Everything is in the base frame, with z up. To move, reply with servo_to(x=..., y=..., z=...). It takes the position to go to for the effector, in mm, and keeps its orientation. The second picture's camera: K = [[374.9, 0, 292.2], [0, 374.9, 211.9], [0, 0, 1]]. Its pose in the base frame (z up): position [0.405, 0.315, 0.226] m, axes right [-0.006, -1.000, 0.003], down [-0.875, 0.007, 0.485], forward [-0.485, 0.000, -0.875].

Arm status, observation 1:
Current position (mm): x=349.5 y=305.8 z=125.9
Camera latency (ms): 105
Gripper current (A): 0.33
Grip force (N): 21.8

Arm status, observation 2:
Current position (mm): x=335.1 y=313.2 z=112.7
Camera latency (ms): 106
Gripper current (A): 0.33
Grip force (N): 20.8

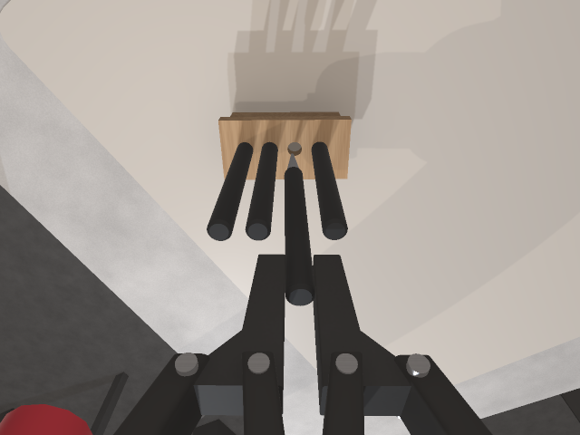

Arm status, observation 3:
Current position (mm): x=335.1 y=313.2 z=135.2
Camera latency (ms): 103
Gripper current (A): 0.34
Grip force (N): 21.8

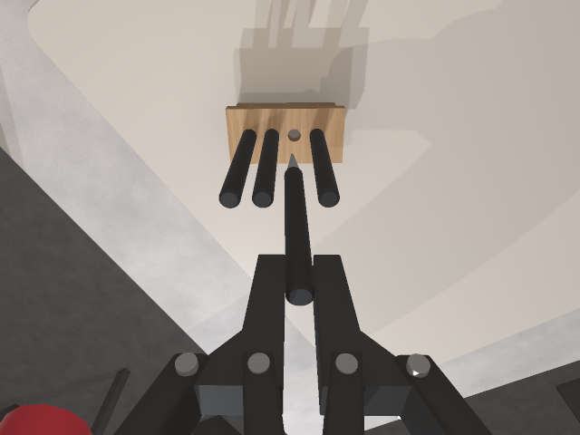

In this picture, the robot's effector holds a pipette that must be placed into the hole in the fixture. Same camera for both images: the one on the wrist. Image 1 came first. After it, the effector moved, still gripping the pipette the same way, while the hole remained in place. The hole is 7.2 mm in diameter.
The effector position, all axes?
x=335.1 y=313.2 z=135.2
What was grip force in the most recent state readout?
21.8 N
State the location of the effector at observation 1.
x=349.5 y=305.8 z=125.9
